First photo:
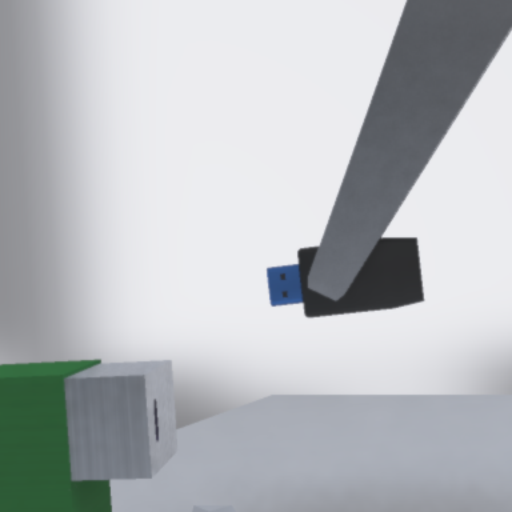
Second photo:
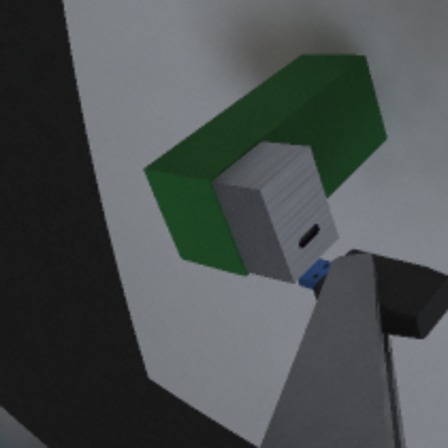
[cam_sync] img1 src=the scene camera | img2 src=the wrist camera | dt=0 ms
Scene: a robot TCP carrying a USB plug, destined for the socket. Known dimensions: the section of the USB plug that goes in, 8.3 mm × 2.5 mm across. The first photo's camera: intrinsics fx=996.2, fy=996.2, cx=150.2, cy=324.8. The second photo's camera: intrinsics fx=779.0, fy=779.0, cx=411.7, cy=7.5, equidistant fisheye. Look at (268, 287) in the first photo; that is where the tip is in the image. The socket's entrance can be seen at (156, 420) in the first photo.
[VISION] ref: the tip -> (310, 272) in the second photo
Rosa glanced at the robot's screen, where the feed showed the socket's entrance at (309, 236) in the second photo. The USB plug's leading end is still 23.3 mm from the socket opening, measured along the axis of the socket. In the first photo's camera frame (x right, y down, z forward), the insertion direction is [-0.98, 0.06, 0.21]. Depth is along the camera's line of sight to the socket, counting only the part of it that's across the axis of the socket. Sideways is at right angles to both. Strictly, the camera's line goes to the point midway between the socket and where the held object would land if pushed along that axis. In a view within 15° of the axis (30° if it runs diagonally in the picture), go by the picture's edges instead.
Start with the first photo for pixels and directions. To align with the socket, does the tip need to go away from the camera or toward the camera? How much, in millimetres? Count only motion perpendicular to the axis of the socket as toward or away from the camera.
Toward, 10.6 mm
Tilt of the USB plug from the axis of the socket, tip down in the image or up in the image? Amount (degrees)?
Down, 3.0 degrees
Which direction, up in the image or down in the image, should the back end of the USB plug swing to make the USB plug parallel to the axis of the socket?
Down
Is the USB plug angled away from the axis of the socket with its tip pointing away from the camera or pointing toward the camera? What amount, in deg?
Away, 2.1 degrees
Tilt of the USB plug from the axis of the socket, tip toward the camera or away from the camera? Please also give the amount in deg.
Away, 2.1 degrees
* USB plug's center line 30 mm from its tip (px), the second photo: (432, 306)
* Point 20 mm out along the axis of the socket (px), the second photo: (374, 248)
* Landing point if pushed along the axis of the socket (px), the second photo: (230, 253)
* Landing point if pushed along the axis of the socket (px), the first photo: (160, 294)
